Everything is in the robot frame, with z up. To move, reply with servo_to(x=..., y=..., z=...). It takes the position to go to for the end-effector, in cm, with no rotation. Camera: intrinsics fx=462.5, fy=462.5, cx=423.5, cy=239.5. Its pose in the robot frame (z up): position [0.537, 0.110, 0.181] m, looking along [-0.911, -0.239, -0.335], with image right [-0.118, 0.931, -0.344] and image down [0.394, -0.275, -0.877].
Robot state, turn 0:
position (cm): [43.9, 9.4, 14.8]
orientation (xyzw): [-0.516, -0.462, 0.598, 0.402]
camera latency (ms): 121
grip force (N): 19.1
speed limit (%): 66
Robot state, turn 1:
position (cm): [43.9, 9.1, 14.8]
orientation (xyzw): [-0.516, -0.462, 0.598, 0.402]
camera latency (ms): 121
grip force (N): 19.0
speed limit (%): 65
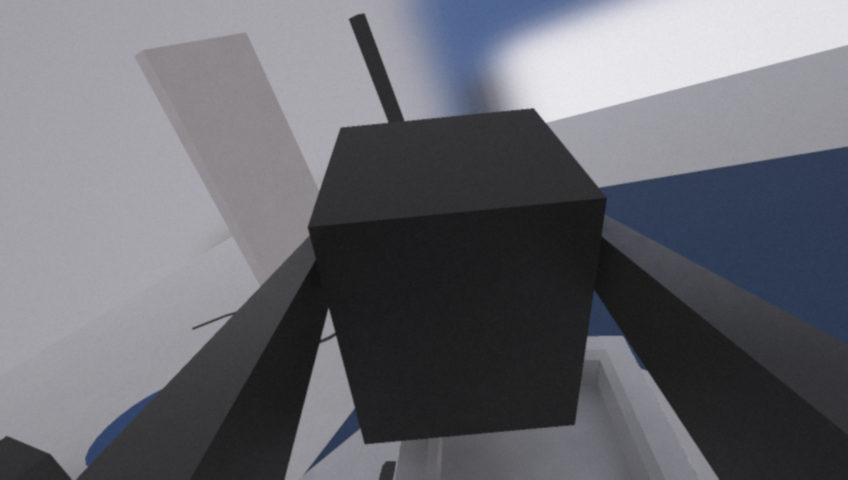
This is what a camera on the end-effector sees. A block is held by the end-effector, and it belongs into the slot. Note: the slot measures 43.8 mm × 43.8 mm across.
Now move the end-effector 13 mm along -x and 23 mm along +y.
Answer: servo_to(x=42.6, y=11.4, z=14.8)
